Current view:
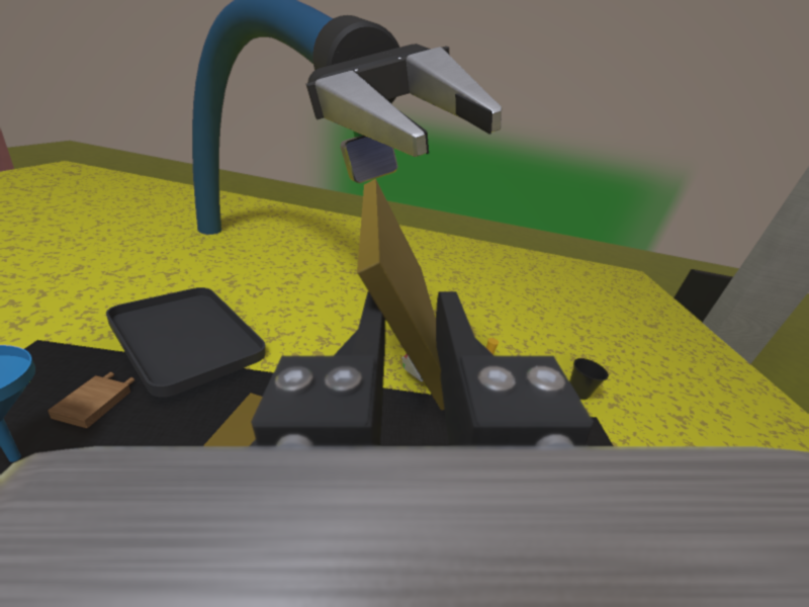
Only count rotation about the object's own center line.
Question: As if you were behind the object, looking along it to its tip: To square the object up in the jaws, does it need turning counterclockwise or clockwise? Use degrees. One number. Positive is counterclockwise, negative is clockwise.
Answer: -26
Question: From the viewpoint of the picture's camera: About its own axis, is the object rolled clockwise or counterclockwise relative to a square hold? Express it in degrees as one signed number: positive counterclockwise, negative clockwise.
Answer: 26
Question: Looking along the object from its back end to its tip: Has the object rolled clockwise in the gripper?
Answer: no
